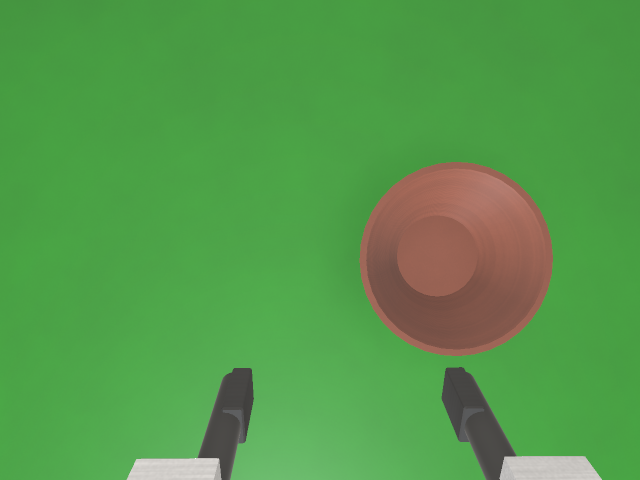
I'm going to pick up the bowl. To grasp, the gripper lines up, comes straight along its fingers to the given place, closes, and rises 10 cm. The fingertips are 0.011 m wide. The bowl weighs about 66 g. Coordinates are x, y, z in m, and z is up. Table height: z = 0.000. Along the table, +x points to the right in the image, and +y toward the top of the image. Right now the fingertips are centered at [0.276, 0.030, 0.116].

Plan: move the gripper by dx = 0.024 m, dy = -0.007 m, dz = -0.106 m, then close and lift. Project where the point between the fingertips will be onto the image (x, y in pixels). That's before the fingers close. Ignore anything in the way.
[372, 328]

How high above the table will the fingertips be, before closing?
0.009 m

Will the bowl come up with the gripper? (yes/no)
no

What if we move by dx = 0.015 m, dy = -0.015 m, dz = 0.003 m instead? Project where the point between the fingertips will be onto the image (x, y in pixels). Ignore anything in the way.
[394, 431]

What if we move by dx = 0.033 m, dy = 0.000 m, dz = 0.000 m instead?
[448, 383]
